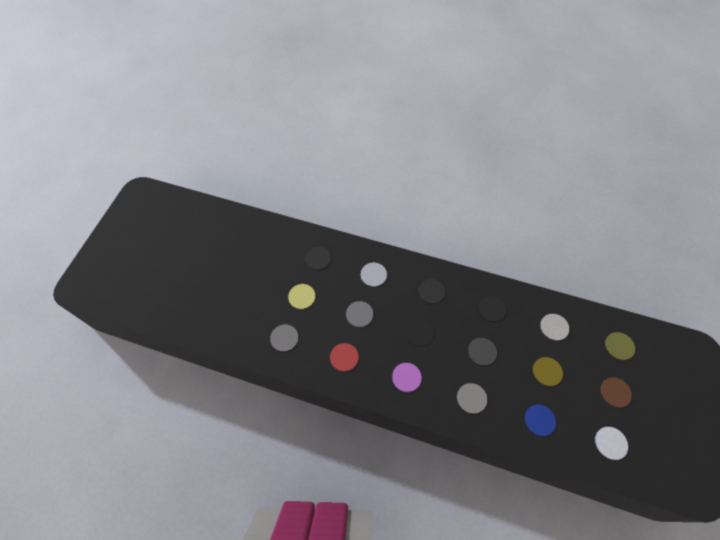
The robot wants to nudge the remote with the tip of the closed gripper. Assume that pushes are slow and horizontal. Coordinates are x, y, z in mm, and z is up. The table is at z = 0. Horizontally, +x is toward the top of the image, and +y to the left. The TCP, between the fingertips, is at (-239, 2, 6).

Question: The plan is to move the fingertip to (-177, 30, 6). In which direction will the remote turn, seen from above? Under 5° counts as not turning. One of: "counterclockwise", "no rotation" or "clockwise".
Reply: clockwise

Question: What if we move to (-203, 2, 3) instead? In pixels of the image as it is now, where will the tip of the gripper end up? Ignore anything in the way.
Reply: (322, 379)

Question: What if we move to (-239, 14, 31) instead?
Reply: (242, 533)

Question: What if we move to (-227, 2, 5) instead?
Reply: (317, 478)
